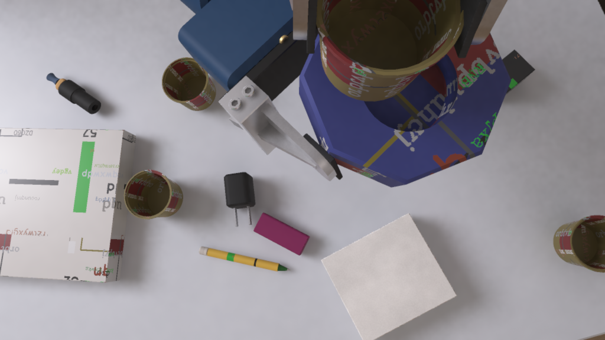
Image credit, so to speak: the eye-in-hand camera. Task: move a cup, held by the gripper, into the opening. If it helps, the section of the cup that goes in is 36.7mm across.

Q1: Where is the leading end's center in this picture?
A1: (369, 54)
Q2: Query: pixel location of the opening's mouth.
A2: (409, 83)
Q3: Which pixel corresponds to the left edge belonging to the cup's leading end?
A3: (321, 54)
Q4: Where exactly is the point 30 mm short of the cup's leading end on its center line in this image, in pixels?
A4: (385, 12)
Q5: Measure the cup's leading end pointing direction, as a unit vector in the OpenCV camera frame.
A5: [0.00, 0.14, 0.99]
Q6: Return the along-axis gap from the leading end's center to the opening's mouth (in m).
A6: 0.011 m
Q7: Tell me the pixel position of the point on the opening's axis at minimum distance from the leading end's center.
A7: (416, 74)
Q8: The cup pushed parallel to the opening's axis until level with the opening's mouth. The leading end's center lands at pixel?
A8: (365, 63)
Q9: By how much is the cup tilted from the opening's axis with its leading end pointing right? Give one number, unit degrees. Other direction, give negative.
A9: 1
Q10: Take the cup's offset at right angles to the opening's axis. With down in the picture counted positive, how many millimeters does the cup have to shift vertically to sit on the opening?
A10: 8 mm
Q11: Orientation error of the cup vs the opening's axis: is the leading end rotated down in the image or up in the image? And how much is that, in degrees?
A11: Down, 3°
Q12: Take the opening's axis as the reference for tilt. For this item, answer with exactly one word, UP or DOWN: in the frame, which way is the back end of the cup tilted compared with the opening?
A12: UP
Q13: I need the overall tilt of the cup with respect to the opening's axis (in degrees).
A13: 3°
